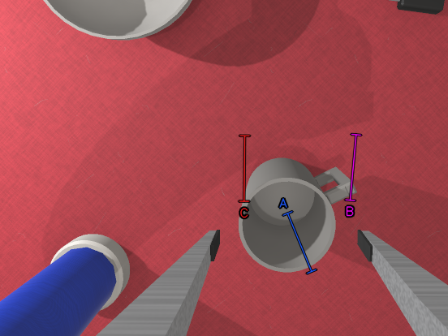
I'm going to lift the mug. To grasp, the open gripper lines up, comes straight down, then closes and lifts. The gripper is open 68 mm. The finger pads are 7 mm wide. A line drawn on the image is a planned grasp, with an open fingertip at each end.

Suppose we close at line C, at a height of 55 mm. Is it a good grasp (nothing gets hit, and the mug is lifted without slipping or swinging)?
No
